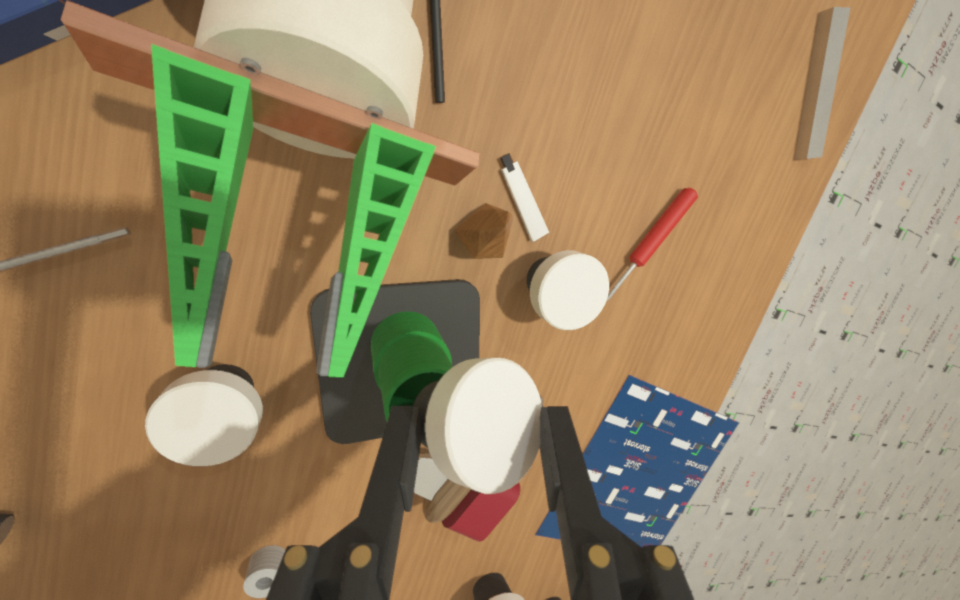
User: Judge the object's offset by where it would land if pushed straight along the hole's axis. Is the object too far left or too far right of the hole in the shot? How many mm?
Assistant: Right, 3.9 mm
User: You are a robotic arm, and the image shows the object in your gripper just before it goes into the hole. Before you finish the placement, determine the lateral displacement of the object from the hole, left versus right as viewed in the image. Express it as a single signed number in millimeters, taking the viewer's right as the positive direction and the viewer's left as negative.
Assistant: +3.9 mm
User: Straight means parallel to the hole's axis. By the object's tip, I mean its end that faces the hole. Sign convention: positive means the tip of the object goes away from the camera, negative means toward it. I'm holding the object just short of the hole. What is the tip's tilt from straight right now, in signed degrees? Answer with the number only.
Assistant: 17
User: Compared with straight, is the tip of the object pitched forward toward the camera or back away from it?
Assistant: The tip is pitched back away from the camera.
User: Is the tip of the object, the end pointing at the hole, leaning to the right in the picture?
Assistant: No
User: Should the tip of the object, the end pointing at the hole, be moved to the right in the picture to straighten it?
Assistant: Yes
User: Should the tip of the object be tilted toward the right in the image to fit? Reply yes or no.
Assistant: yes
